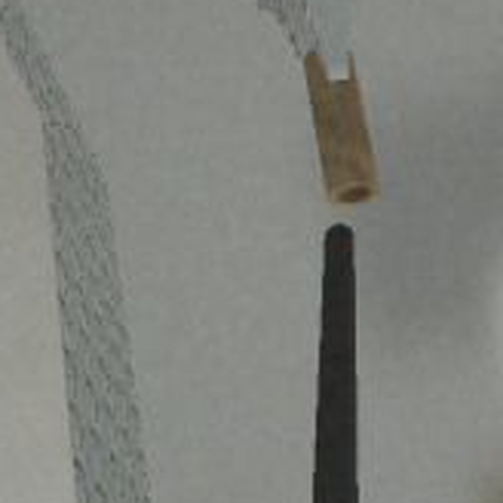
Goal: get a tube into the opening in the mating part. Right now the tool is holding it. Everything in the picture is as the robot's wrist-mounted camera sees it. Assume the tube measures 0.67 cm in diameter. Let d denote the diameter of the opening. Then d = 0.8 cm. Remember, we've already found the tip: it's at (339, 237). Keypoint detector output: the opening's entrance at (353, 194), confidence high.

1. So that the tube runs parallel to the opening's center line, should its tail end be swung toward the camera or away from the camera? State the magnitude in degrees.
away, 42°
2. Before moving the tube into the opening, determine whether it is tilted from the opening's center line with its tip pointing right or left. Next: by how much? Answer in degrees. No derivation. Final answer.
right, 5°
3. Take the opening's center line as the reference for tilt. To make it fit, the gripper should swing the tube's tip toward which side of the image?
Left
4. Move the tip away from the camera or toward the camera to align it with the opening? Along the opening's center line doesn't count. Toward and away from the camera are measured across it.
toward
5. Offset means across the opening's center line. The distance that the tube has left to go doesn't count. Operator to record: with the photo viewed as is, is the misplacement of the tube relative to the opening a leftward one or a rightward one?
Leftward
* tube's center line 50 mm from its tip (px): (337, 370)
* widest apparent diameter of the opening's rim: 36 px
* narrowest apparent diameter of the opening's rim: 14 px
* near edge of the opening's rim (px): (352, 187)
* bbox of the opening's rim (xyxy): [336, 186, 371, 202]
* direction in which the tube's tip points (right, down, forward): [-0.03, -0.55, 0.84]
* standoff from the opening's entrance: 8.3 mm
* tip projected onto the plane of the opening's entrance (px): (333, 203)
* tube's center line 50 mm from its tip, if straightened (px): (379, 459)
